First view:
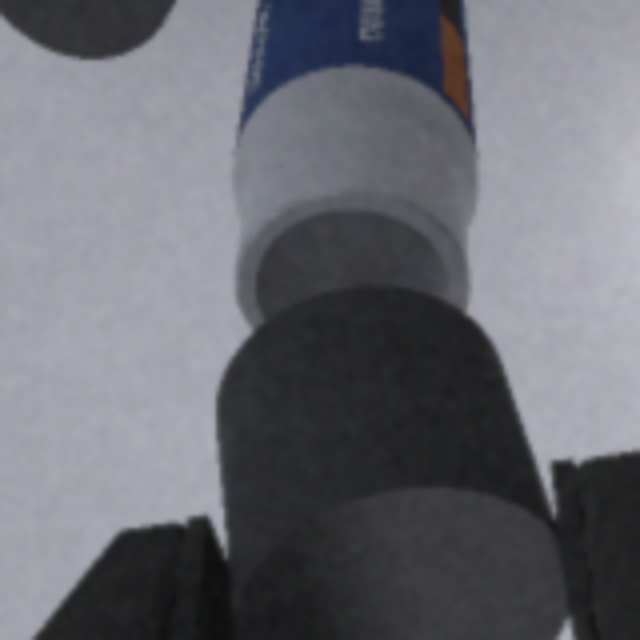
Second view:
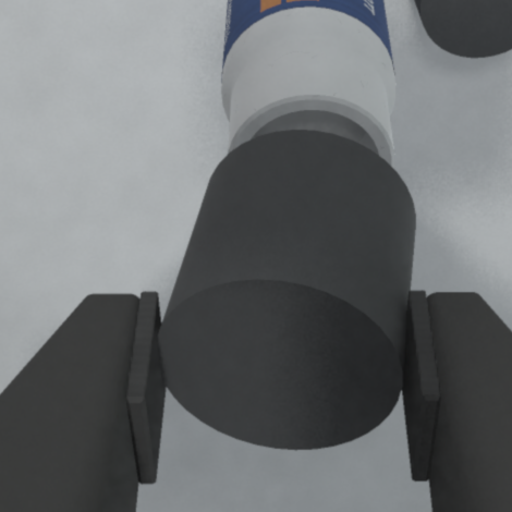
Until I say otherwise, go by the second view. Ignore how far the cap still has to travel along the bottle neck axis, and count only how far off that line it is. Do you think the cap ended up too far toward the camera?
Yes
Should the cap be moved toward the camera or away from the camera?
away from the camera
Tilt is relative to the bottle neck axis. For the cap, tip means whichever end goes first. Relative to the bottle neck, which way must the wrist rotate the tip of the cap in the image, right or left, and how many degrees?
Left, 9 degrees
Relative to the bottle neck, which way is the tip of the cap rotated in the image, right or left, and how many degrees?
Right, 9 degrees
